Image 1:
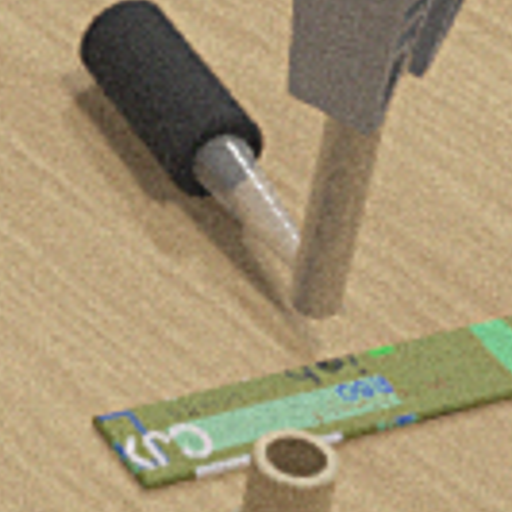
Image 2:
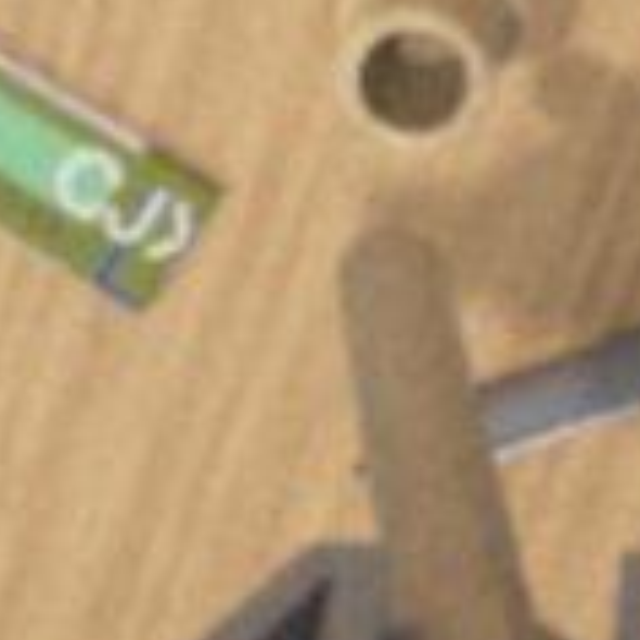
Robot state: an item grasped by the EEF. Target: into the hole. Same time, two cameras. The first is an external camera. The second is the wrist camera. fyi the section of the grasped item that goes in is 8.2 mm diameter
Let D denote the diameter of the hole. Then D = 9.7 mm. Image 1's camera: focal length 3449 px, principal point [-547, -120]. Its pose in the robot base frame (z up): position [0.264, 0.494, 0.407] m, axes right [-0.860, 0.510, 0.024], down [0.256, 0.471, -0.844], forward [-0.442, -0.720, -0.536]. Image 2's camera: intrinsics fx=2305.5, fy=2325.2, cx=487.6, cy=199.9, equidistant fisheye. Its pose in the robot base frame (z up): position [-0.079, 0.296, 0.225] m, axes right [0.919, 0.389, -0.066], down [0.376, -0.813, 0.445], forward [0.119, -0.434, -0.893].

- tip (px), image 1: [314, 297]
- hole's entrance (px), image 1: [296, 456]
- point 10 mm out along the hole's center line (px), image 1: [306, 408]
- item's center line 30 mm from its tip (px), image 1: [344, 166]
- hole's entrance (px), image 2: [413, 82]
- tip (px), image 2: [390, 277]
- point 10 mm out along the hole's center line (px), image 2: [401, 131]
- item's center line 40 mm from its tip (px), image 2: [448, 557]
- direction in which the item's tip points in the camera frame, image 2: [-0.12, -0.37, 0.92]
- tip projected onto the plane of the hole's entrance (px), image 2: [428, 100]
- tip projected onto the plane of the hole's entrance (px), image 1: [282, 456]

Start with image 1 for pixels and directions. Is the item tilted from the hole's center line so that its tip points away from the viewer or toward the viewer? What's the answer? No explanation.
away

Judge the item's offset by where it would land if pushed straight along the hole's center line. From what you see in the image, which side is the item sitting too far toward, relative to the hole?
The left

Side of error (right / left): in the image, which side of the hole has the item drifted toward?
Left

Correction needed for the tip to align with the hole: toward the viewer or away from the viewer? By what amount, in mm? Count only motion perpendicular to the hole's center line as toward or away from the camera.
away, 0.7 mm

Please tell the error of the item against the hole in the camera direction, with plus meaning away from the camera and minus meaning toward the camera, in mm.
-0.7 mm

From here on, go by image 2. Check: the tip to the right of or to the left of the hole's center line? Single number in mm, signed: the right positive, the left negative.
1.6

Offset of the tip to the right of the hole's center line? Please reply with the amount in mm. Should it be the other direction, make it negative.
1.6

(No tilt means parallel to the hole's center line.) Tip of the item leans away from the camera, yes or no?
Yes
